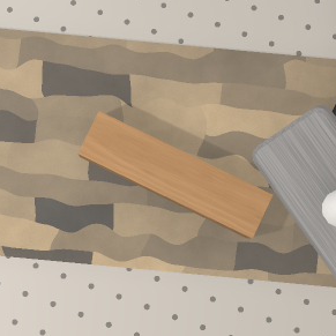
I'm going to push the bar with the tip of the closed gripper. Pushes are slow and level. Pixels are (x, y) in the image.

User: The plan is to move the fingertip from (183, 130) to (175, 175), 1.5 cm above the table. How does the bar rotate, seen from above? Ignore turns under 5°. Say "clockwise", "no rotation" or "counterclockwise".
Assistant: no rotation
